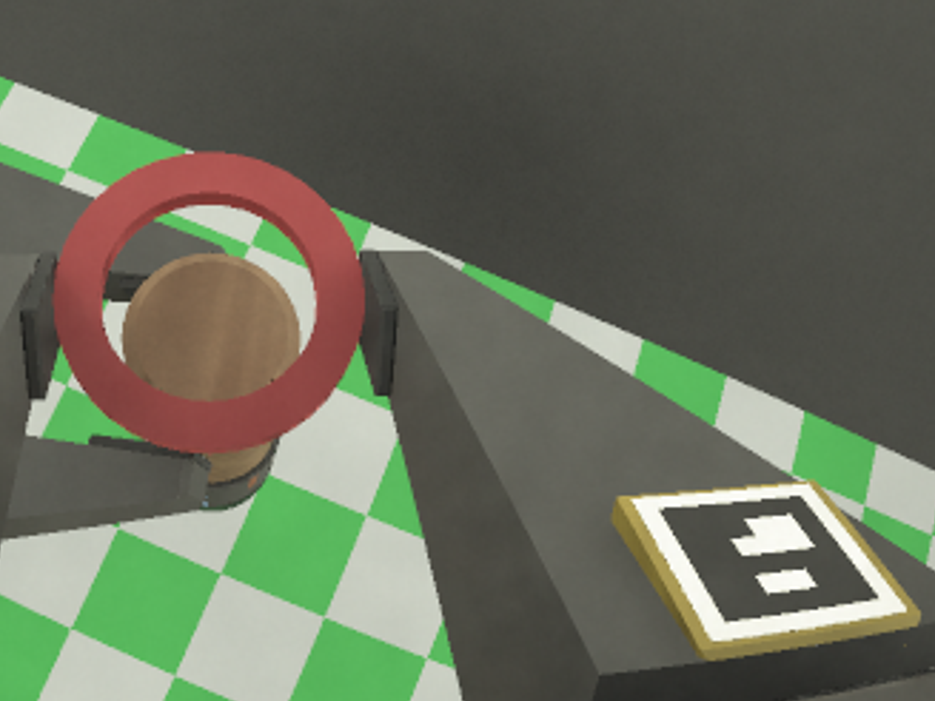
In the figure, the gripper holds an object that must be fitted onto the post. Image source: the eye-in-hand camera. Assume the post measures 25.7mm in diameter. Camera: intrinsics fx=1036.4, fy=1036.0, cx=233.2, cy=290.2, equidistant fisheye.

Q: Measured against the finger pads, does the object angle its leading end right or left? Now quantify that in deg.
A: 0 deg
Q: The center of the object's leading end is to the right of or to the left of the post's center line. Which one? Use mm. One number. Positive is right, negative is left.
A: -0.2
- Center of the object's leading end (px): (209, 303)
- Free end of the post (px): (211, 332)
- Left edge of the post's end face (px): (134, 333)
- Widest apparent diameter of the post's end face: 153 px
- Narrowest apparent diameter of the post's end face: 146 px
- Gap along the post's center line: 13.6 mm
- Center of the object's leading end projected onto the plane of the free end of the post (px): (209, 333)
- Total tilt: 0 deg
